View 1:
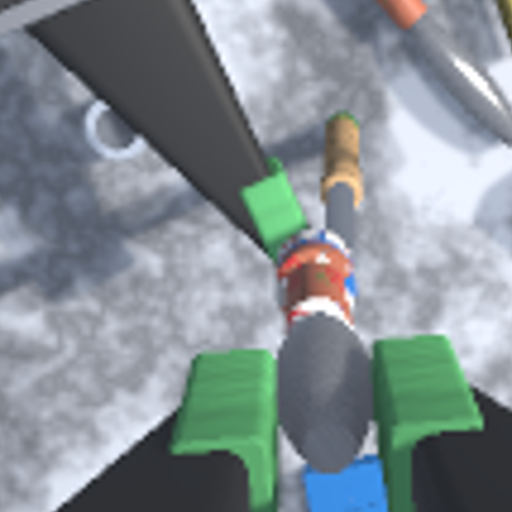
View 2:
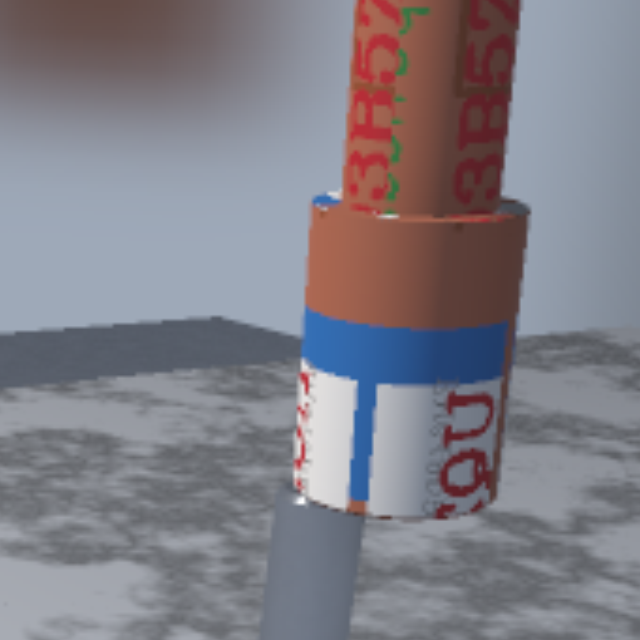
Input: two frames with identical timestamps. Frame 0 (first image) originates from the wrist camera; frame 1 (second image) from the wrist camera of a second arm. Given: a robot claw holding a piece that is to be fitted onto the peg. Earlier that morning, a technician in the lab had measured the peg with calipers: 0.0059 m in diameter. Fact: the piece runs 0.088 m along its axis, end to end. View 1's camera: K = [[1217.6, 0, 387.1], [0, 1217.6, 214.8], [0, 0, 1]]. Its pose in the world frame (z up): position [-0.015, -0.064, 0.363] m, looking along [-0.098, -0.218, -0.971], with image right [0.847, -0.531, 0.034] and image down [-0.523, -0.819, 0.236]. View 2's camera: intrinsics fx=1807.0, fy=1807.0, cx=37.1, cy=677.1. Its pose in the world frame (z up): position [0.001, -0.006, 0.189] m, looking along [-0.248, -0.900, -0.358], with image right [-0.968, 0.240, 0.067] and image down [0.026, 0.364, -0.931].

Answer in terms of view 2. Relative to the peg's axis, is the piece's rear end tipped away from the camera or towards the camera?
Towards
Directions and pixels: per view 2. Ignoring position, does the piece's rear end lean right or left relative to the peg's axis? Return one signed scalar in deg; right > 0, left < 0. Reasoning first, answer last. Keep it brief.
Leading end at (394, 489)
20 mm back along its center line: (422, 170)
If it were straight, that would be at (440, 168)
The difference has a component of 17.5 px left
At about 16.91 px/mm, that's 17.5 / 16.91 = 1.0 mm
Its rear end leans asin(1.0 / 20) = 3° that way, so its leading end points right
So: -3
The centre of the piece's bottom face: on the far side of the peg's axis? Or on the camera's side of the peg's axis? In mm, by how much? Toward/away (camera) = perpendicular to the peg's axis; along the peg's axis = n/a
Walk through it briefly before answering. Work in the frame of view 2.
View 2: leading end at (394, 489), peg at (322, 489)
View 1: leading end at (313, 265), peg at (340, 263)
Let g be the gap along the axis, d the offset away from view 2's camera, and s the offset to the right in view 2
s ≈ 4.6 mm
In view 2 it looks 0.5 mm out along the axis: 0.97 g + 0.25 d = 0.5
In view 1 it looks 0.4 mm out along the axis: 0.27 g + 0.95 d + 0.14 s = 0.4
Solving: g = 0.6 mm, d = -0.4 mm
So: Camera's side, 0.4 mm
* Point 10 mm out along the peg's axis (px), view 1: (339, 279)
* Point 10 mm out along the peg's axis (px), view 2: (341, 335)
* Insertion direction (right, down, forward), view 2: [-0.07, 0.93, 0.36]
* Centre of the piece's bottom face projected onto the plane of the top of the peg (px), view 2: (393, 499)
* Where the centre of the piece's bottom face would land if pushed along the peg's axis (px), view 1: (313, 264)
